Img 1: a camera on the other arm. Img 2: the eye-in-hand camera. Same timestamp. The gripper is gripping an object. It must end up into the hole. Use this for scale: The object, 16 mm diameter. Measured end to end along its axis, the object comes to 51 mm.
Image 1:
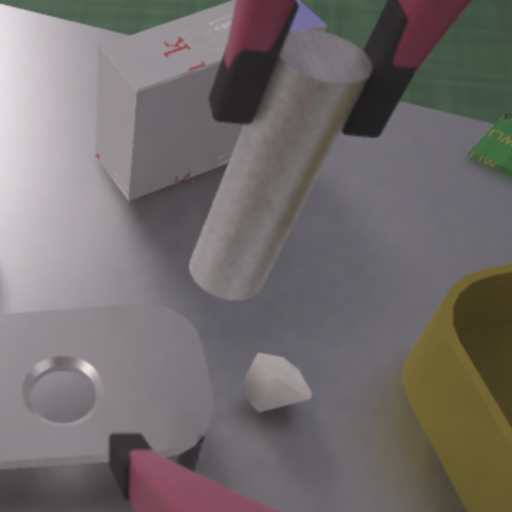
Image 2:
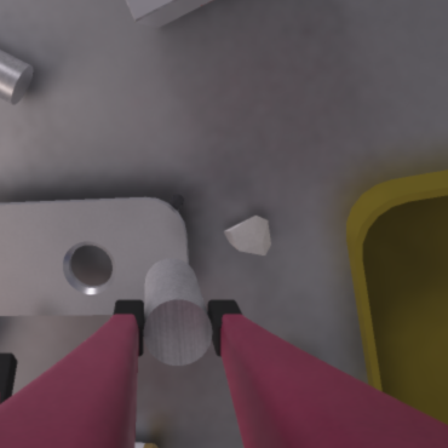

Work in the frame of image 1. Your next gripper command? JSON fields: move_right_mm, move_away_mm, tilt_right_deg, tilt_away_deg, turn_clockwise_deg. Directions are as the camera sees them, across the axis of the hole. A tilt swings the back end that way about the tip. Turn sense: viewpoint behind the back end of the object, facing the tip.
{"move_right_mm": -33.8, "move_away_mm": -13.0, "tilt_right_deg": -9, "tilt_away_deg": -7, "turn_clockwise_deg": 0}
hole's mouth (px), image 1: (62, 390)
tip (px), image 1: (226, 272)
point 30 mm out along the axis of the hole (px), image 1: (61, 319)
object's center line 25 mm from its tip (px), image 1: (267, 180)
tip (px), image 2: (170, 283)
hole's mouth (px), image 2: (89, 268)
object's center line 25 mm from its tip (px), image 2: (173, 304)
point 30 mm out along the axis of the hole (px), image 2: (65, 295)
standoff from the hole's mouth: 35.6 mm
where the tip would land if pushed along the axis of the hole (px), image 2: (185, 252)
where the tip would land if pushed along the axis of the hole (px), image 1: (203, 362)
